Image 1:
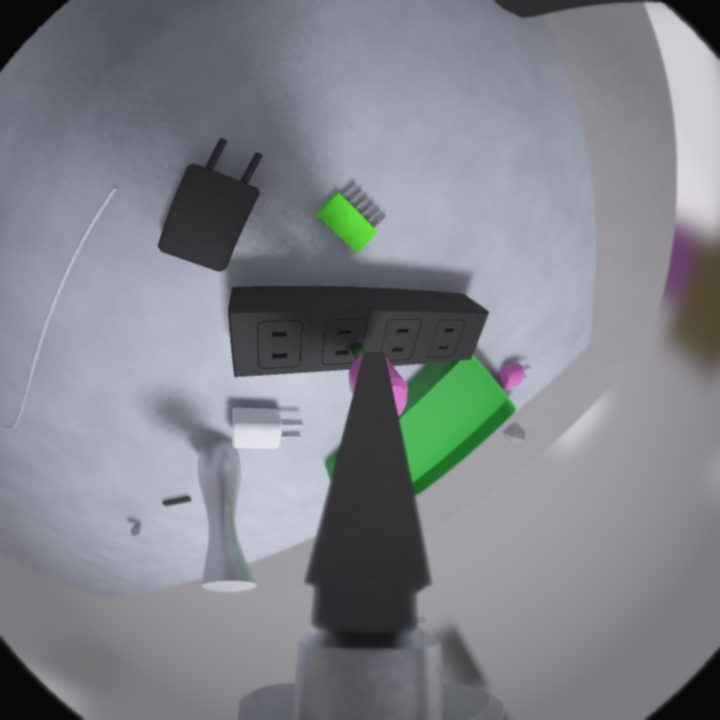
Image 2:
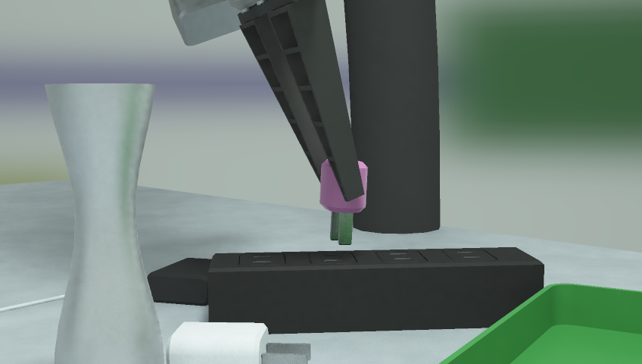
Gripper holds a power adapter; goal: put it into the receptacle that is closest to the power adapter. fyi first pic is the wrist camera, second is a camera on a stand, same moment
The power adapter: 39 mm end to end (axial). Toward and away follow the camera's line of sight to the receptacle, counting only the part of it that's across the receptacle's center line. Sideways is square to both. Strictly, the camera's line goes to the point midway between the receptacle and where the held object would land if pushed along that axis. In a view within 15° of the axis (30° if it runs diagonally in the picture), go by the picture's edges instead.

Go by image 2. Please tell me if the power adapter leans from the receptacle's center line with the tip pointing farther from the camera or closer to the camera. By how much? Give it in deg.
Closer, 1°
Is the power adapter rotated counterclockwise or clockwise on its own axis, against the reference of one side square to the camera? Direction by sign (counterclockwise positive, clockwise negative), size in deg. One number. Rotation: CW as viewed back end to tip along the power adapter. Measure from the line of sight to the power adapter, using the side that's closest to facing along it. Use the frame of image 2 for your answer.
19
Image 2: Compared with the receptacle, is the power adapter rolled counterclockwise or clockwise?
Counterclockwise
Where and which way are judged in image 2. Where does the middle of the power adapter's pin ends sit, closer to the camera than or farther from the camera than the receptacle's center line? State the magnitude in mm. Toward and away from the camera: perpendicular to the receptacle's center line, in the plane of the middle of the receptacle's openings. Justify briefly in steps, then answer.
Image 2: tip at (340, 242), receptacle at (331, 257)
Image 1: tip at (354, 354), receptacle at (343, 342)
Let g be the gap along the axis, d the offset away from image 2's camera, and s the offset to the right in image 2
s ≈ 4.2 mm
In image 2 it looks 7.4 mm out along the axis: 0.98 g + 0.19 d = 7.4
In image 1 it looks 8.1 mm out along the axis: 0.59 g - 0.65 d + 0.48 s = 8.1
Solving: g = 8.0 mm, d = -2.1 mm
Final answer: Closer, 2.1 mm
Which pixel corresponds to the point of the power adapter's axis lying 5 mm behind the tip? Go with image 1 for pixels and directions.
(358, 360)
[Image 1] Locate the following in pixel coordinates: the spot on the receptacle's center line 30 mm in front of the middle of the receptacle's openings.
(362, 377)
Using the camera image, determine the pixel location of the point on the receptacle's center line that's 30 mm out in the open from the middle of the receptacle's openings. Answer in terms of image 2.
(331, 196)
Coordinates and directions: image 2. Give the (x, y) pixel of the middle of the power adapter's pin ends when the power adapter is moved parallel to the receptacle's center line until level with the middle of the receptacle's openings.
(340, 258)
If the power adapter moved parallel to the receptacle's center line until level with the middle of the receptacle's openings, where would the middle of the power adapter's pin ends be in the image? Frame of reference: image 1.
(350, 346)
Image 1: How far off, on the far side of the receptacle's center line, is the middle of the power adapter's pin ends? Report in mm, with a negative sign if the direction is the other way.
4.3
